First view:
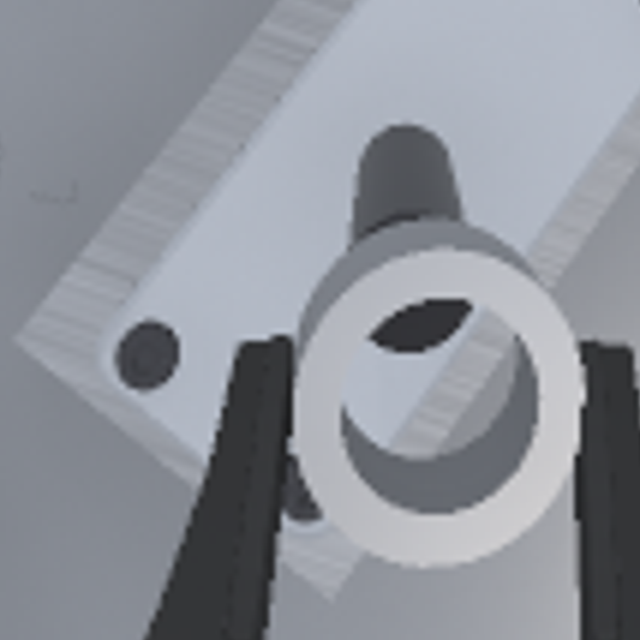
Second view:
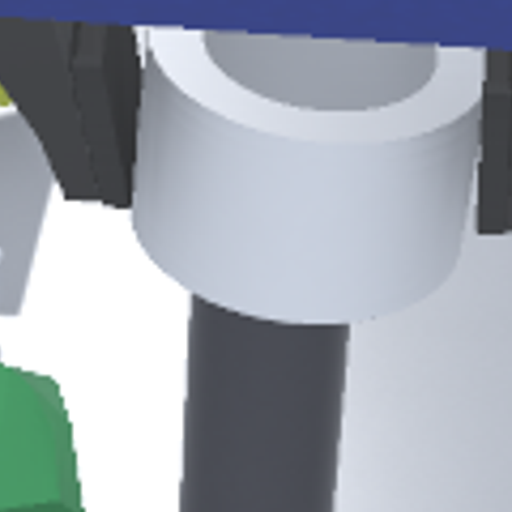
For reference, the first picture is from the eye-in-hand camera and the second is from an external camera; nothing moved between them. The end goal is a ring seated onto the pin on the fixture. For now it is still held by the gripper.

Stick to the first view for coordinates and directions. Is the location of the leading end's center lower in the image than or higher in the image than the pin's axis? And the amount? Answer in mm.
5.5 mm lower
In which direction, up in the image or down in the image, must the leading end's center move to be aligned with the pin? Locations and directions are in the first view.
up
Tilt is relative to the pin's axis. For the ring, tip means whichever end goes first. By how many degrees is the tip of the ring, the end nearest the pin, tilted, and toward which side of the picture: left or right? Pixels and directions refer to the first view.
3.1° to the left
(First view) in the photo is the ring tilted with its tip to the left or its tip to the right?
left
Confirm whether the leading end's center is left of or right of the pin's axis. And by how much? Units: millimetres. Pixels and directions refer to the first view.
1.3 mm right
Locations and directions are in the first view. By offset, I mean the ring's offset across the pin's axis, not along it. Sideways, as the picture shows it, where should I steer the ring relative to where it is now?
Further left
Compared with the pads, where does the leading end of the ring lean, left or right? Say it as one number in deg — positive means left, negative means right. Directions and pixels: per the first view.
5.0
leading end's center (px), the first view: (426, 359)
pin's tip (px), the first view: (410, 281)
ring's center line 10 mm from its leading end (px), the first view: (436, 392)
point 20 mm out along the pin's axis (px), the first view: (414, 340)
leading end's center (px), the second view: (295, 226)
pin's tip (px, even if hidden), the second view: (278, 189)
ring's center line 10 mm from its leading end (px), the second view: (313, 93)
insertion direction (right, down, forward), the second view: [-0.05, 0.81, 0.58]
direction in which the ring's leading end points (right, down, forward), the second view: [-0.10, 0.80, 0.59]
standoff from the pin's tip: 1.1 mm
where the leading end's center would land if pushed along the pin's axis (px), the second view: (294, 240)
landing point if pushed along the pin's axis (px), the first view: (426, 355)
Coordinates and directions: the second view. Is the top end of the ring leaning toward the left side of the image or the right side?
Right side
